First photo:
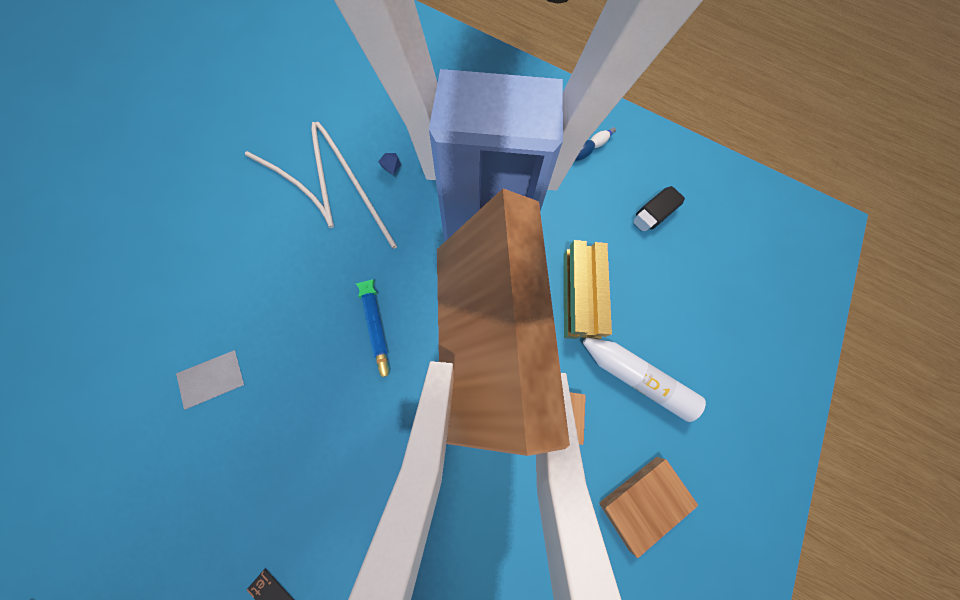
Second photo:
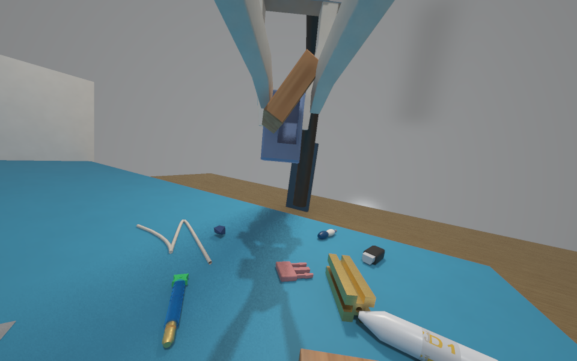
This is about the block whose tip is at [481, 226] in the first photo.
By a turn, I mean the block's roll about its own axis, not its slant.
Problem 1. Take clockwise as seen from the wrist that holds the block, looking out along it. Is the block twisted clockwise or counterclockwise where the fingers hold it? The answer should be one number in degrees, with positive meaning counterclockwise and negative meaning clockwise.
-32
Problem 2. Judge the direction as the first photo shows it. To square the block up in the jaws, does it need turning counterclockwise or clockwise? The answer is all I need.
counterclockwise
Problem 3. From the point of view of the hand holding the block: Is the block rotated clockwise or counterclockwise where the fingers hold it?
clockwise
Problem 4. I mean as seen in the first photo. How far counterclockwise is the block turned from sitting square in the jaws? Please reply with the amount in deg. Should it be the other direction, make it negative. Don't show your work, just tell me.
-32
